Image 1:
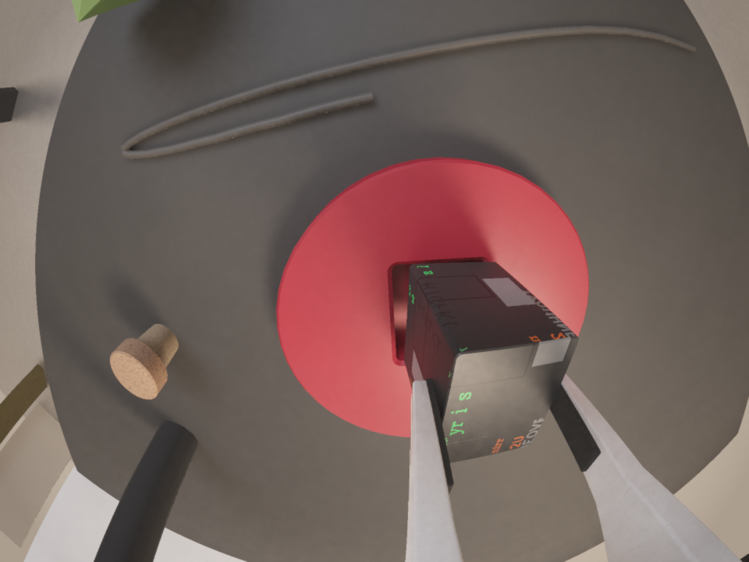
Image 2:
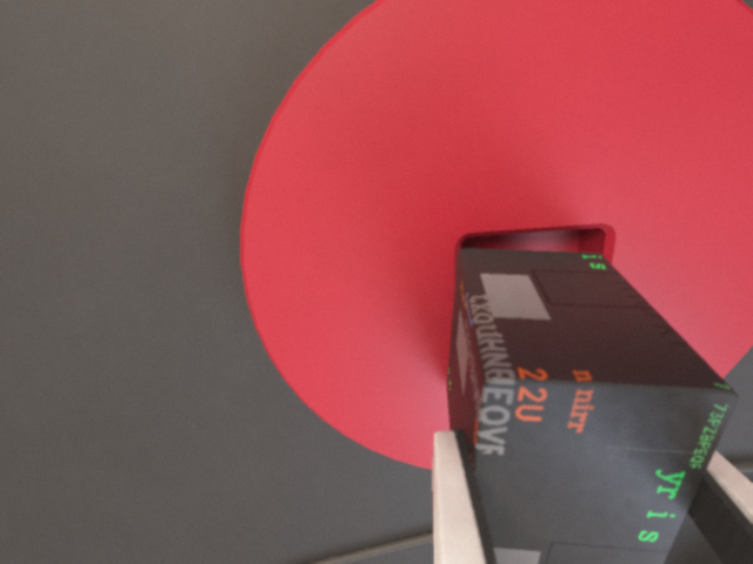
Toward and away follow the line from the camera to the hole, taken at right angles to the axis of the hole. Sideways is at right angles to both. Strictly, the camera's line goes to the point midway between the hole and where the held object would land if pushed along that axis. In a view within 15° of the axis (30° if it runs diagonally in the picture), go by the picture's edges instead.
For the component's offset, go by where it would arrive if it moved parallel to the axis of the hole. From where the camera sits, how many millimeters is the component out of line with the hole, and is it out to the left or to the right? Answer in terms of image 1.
4.7 mm, to the right
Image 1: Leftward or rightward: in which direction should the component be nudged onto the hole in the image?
Leftward
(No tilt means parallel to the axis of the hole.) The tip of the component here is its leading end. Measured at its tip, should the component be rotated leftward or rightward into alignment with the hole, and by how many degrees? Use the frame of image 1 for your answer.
Rightward, 5°
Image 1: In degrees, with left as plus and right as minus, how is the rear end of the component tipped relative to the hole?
-5°
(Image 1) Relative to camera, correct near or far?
Far
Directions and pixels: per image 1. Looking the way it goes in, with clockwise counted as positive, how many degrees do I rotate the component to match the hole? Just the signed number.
-4
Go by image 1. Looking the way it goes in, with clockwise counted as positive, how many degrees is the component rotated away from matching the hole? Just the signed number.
+4
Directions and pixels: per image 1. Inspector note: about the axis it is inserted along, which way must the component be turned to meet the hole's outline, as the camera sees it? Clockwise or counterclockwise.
counterclockwise
